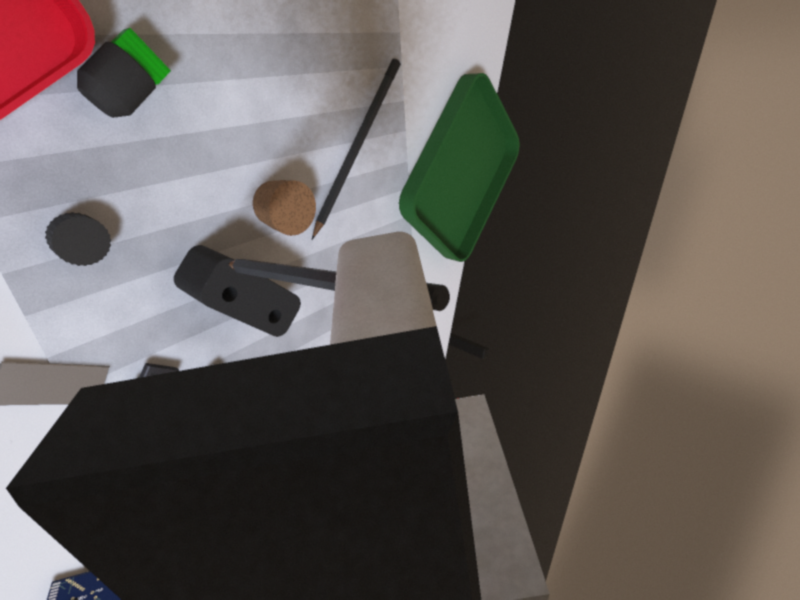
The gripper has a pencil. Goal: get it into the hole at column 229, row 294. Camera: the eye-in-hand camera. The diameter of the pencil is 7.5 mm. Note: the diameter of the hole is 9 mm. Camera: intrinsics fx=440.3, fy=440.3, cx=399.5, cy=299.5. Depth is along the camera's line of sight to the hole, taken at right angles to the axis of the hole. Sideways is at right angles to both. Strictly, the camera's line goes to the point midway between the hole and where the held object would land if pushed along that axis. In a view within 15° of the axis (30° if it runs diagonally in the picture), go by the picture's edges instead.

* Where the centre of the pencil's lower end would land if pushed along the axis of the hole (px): (219, 259)
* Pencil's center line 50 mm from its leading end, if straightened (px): (282, 289)
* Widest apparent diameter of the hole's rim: 17 px
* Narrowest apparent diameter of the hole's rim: 14 px
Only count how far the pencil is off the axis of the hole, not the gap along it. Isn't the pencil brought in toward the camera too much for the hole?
Yes
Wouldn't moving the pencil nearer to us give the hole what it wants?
No
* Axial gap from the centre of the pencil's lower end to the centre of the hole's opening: 10 mm
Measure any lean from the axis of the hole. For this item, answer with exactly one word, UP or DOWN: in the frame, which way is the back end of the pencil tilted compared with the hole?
UP
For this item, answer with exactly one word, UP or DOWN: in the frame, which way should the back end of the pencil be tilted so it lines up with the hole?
DOWN
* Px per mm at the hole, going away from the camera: 1.6
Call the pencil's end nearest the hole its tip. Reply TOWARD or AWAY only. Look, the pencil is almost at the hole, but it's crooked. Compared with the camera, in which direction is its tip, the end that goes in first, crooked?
AWAY
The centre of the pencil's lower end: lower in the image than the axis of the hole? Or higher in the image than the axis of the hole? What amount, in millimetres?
Higher, 14 mm
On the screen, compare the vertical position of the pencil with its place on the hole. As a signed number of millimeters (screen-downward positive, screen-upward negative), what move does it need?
+14 mm
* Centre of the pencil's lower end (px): (228, 263)
